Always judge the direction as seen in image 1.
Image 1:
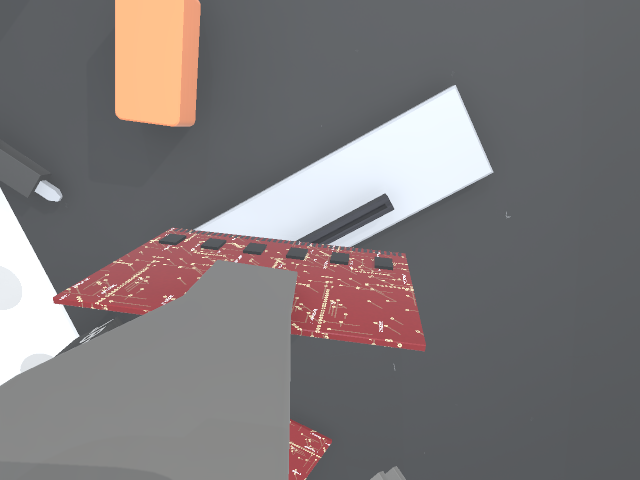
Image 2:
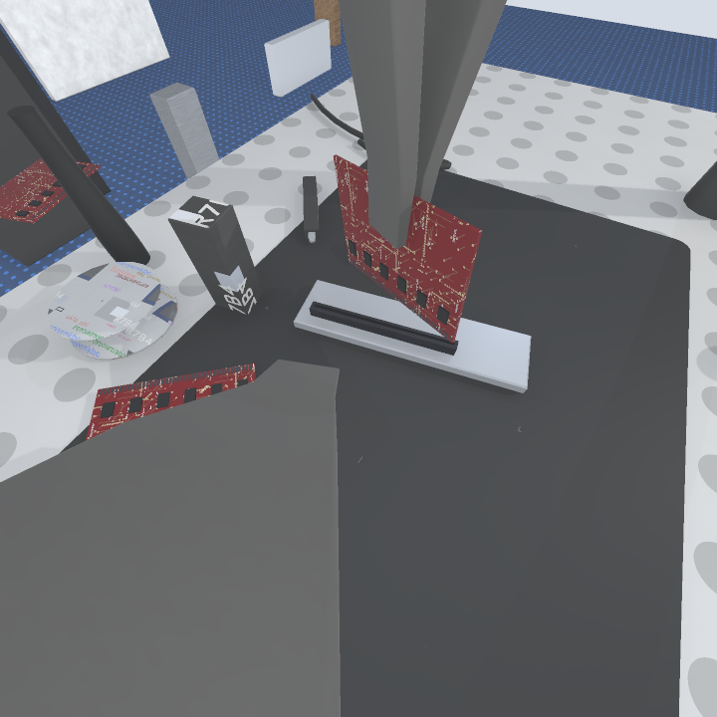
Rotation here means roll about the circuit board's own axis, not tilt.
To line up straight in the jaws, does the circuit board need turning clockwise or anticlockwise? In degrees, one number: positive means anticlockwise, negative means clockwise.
-4
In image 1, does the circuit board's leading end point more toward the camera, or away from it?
Away
